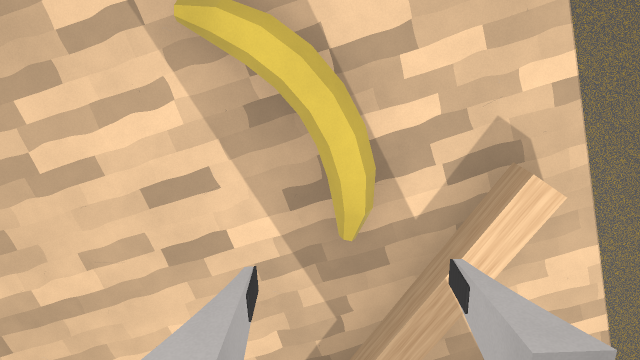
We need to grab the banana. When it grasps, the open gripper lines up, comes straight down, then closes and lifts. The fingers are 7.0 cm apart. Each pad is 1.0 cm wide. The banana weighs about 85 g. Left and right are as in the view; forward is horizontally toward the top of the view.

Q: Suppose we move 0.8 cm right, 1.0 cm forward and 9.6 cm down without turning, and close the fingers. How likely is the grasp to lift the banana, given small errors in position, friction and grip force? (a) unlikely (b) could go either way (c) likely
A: a

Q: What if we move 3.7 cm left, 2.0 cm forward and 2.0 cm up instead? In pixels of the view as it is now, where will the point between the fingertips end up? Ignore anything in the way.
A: (238, 253)

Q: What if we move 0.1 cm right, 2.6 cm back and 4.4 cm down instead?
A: (345, 274)

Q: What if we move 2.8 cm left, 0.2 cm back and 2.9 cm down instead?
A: (283, 242)

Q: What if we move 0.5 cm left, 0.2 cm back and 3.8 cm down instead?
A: (334, 234)

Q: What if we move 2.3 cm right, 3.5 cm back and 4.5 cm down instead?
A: (391, 287)

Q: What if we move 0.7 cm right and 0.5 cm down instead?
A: (371, 266)

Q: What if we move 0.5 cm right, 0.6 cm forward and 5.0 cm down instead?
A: (354, 207)

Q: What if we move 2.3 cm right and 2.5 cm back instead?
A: (411, 331)
